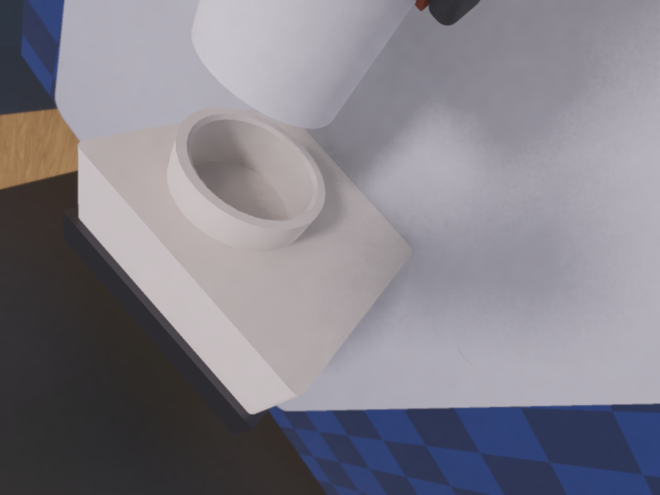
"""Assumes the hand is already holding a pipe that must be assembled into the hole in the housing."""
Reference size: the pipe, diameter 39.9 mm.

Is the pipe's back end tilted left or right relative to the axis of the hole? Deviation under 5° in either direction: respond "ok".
ok
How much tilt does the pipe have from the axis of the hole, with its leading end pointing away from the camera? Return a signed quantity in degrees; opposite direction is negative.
-1
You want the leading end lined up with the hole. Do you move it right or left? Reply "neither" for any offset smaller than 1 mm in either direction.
right
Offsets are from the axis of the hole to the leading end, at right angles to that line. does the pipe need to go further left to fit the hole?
no
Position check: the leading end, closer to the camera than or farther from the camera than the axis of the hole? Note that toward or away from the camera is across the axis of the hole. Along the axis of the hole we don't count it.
farther
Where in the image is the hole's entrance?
(259, 164)
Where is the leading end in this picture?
(271, 71)
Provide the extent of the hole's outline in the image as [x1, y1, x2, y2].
[191, 116, 314, 217]
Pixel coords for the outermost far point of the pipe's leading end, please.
(287, 45)
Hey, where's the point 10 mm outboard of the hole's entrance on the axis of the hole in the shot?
(272, 141)
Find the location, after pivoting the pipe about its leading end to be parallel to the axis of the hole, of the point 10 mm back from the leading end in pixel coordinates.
(288, 35)
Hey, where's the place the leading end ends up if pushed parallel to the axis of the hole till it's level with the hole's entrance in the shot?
(239, 140)
